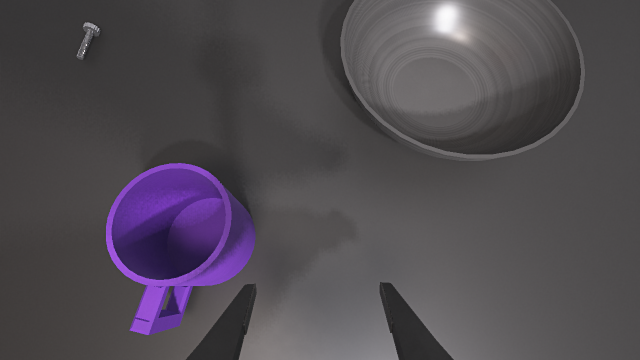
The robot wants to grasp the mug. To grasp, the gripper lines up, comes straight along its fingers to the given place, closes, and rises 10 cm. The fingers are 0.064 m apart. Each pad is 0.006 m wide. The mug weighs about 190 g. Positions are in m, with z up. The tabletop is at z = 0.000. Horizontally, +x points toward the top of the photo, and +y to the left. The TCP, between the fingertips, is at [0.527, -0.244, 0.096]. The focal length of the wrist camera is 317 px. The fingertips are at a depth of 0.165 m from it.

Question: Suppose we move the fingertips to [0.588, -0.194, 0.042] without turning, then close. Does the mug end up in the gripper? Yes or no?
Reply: Yes
